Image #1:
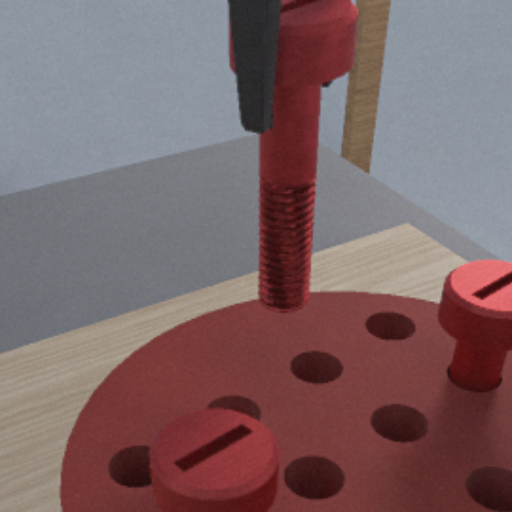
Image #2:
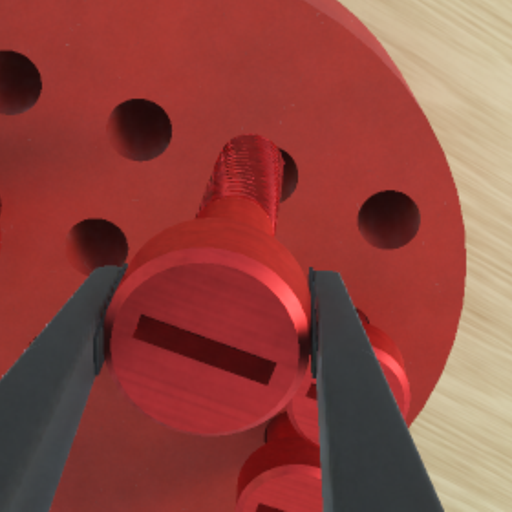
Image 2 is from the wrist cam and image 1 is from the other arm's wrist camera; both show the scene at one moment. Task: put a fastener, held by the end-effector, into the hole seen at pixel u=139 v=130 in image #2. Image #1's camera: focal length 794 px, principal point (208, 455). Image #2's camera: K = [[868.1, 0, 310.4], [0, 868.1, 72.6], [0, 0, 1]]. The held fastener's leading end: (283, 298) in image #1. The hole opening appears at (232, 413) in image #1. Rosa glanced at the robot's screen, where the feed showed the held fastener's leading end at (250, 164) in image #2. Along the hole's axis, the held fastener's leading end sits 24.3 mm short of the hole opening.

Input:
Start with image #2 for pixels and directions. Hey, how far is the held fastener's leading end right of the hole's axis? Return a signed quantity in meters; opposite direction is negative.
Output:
0.0288
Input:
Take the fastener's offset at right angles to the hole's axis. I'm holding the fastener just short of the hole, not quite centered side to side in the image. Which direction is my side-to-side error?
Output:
Rightward.
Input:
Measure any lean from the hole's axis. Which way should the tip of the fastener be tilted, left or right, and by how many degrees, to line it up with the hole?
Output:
Left, 2.2 degrees
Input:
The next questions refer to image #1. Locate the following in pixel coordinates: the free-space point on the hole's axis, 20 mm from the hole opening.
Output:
(232, 361)
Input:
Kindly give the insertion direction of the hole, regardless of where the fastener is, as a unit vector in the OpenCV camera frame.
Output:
[0.02, 0.72, 0.70]
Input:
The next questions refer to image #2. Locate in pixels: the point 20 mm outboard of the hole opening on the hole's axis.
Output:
(125, 154)
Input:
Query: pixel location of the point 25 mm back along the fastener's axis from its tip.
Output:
(241, 203)
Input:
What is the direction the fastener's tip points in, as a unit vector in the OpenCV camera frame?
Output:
[0.01, -0.22, 0.97]
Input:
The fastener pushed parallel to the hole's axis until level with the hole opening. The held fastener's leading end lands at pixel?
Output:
(254, 134)
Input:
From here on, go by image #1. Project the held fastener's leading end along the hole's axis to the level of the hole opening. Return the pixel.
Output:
(280, 361)
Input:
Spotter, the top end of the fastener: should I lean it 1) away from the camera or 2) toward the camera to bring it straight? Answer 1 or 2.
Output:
1
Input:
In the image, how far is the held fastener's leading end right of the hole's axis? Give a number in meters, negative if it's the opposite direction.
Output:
0.0146
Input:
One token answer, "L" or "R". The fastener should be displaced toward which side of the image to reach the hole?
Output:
L
